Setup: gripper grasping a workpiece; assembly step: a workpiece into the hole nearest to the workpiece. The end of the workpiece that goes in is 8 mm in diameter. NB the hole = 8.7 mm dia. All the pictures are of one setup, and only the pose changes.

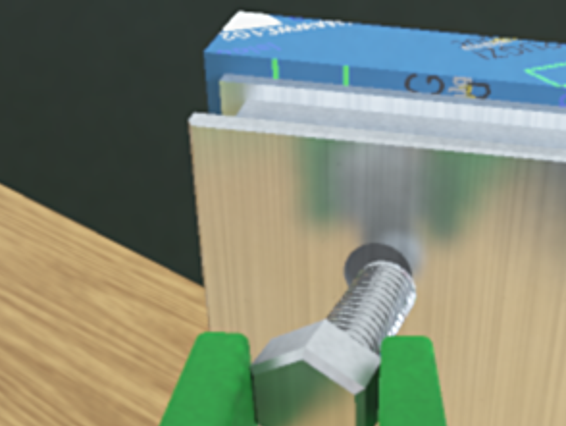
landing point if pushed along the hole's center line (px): (389, 276)

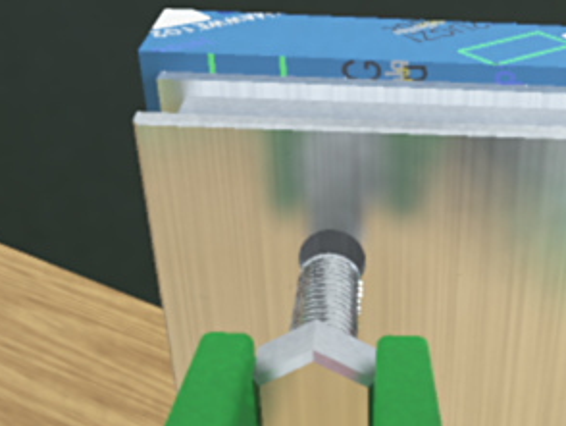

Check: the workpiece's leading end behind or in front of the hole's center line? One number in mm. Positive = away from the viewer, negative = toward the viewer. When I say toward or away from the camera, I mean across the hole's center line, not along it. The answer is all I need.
0.0

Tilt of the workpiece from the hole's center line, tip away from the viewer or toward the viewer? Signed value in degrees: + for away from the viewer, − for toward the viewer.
0
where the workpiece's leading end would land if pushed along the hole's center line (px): (332, 260)
